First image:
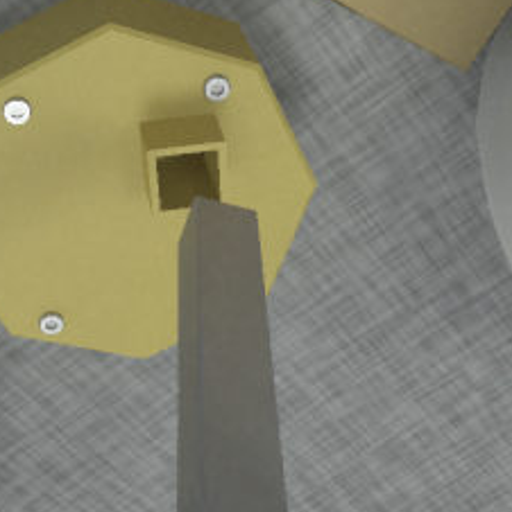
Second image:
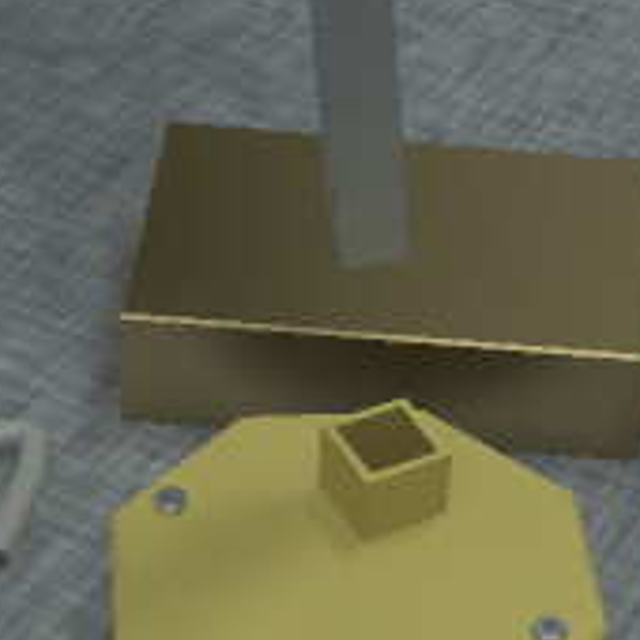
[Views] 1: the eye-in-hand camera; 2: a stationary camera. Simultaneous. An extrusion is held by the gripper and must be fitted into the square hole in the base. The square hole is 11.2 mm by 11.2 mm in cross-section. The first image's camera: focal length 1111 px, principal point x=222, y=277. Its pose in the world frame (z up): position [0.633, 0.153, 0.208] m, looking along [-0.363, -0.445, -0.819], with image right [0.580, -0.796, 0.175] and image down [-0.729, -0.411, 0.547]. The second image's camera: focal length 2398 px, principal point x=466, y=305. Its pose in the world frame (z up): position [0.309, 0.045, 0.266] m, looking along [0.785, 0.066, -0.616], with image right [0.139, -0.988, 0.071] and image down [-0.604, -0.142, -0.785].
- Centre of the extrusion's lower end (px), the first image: x=217, y=229
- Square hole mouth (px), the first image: x=188, y=180
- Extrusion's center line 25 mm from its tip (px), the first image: x=222, y=333
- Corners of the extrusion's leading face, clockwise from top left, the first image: x=195, y=195, x=258, y=211, x=238, y=262, x=176, y=247
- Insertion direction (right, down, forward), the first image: [-0.18, -0.55, 0.82]
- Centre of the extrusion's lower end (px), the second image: x=370, y=239
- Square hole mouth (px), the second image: x=386, y=439
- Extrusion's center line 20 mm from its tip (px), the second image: x=361, y=130
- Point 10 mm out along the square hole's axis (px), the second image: x=389, y=386
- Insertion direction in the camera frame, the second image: [-0.07, 0.78, 0.62]
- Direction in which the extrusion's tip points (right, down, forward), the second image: [0.03, 0.71, 0.70]
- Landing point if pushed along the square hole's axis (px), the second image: x=360, y=406
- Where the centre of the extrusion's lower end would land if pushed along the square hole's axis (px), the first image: x=186, y=140
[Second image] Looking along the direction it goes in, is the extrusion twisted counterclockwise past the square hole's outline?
No.
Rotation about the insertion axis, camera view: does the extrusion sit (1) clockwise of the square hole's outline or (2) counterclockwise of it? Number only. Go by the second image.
1
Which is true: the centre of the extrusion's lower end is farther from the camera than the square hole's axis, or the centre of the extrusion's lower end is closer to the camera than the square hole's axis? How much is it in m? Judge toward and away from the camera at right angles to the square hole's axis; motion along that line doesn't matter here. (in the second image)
0.0070 m farther
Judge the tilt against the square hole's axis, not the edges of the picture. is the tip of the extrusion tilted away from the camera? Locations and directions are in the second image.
yes
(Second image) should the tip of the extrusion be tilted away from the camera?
no
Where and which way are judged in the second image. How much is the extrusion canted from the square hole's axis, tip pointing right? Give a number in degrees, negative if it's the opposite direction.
6
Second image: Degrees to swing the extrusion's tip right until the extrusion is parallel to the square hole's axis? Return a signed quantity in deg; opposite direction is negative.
-6
